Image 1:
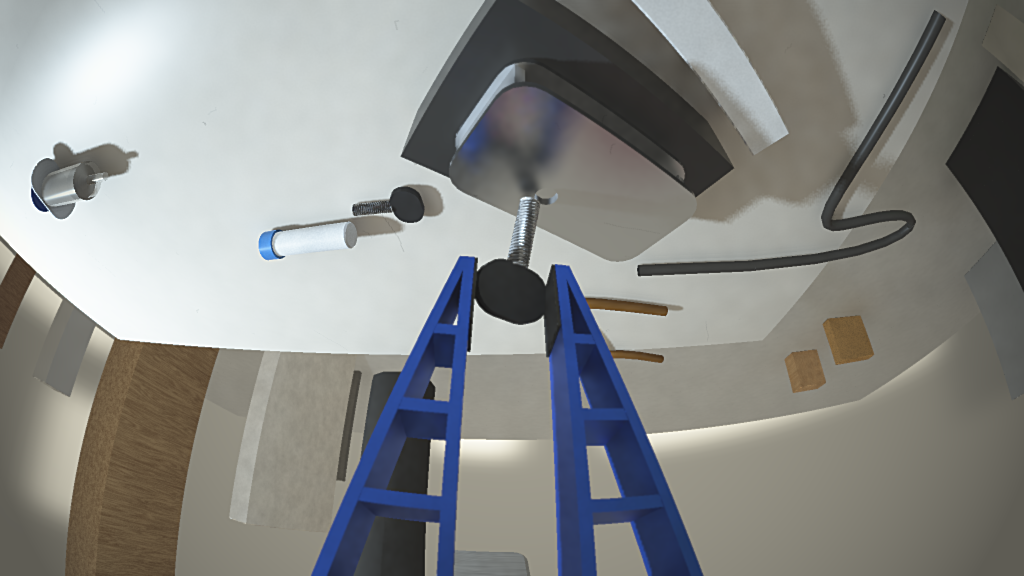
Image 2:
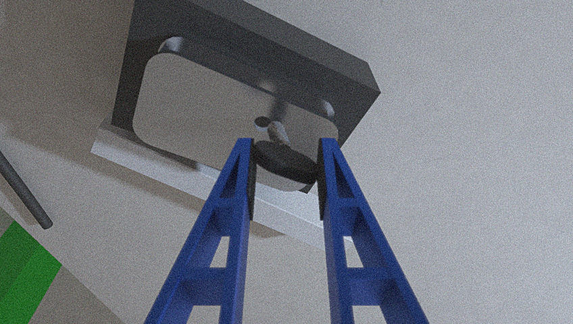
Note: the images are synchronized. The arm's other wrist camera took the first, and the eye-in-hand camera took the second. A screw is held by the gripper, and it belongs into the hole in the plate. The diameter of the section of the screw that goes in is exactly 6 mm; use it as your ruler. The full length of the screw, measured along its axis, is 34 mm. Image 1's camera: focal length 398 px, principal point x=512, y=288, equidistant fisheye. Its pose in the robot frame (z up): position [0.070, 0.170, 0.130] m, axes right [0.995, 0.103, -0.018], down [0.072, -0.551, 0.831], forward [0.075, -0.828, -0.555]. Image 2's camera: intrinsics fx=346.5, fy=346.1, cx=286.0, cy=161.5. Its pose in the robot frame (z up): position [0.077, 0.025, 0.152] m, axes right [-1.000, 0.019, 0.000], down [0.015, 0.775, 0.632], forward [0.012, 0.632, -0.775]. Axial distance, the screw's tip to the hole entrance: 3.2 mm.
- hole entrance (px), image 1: x=546, y=196
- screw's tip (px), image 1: x=530, y=202
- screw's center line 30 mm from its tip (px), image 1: x=509, y=302
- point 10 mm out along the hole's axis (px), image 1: x=547, y=221
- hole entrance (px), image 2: x=262, y=123
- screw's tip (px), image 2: x=275, y=128
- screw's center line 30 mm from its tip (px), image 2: x=287, y=165
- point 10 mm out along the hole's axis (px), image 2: x=261, y=140
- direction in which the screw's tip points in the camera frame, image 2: [-0.15, -0.43, 0.89]
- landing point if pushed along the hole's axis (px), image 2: x=275, y=123
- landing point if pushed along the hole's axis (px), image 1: x=530, y=194
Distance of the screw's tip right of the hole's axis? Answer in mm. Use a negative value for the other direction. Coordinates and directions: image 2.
4.7
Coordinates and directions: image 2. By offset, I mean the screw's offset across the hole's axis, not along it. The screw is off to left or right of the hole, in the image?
Right
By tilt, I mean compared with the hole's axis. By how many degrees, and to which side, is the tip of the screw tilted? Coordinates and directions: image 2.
7° to the left
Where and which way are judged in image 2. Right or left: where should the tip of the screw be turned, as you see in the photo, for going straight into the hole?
right
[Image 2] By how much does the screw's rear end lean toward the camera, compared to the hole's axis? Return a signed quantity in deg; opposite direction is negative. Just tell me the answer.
14
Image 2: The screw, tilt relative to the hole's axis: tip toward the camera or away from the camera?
away
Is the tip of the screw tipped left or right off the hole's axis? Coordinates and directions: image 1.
right
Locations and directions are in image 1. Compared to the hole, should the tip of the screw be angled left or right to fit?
Left.
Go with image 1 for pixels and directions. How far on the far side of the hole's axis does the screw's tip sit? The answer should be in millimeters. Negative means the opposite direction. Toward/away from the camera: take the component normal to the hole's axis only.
-0.9
